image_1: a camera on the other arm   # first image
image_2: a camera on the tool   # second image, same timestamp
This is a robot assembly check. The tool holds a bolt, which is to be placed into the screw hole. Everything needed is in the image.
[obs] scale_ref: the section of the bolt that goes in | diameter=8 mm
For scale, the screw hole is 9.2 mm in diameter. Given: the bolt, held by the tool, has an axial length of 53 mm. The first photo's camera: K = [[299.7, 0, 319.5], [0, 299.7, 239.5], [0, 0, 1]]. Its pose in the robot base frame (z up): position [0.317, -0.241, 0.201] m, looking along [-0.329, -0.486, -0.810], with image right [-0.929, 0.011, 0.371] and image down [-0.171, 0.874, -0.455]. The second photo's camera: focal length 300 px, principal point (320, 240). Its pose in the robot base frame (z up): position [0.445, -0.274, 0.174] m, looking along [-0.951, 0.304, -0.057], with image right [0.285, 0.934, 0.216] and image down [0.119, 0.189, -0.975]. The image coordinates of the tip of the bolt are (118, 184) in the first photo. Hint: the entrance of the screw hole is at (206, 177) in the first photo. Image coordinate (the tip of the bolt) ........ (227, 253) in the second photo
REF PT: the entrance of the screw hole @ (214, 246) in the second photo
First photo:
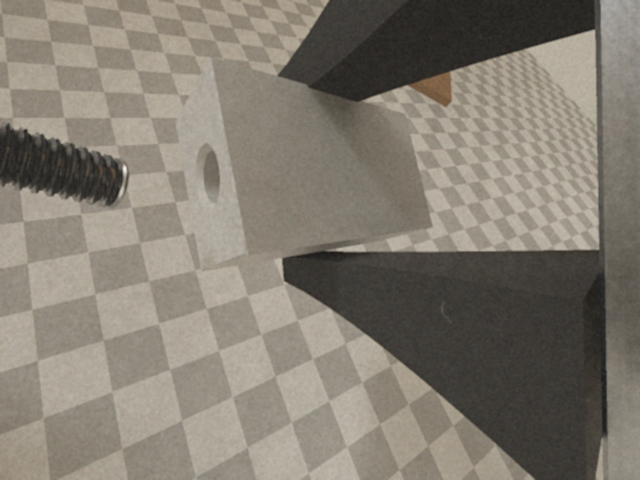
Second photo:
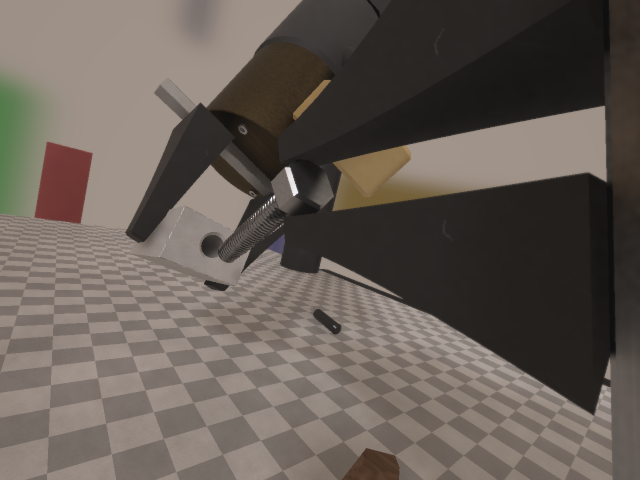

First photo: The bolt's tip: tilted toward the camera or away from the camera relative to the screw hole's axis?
away
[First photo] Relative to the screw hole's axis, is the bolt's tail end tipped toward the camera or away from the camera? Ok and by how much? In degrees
toward, 13°
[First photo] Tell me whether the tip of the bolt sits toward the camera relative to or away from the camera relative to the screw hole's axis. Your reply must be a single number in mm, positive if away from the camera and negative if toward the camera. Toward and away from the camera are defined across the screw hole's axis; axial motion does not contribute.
1.8
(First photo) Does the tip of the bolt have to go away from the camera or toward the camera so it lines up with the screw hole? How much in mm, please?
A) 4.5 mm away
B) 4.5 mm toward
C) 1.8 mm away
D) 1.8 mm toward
D
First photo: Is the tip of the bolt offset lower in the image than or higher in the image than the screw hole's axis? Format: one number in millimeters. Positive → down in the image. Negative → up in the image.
1.5
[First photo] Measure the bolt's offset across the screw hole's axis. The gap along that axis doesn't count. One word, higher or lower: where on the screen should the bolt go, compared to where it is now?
higher
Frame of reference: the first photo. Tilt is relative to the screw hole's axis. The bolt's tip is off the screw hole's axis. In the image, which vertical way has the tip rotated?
Down
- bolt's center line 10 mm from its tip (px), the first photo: (29, 161)
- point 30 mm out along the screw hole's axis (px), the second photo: (251, 247)
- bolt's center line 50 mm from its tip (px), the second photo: (305, 186)
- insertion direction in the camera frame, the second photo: [-0.67, 0.01, 0.74]
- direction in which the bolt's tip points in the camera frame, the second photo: [-0.60, 0.35, 0.72]
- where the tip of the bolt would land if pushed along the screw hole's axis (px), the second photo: (213, 252)
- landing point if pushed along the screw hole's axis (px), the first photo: (203, 185)
